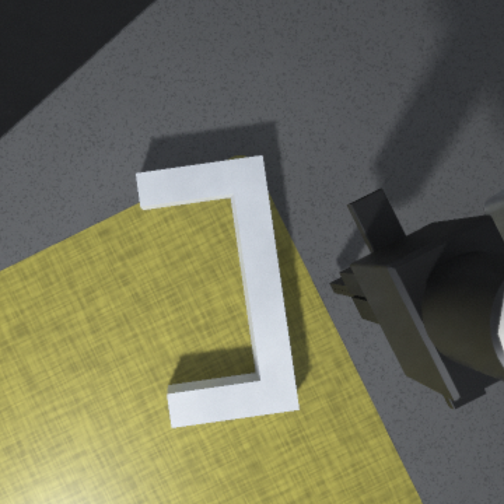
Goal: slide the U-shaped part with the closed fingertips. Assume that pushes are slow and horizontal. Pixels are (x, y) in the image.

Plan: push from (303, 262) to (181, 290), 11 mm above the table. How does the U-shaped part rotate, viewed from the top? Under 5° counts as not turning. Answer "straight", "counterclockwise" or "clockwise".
counterclockwise
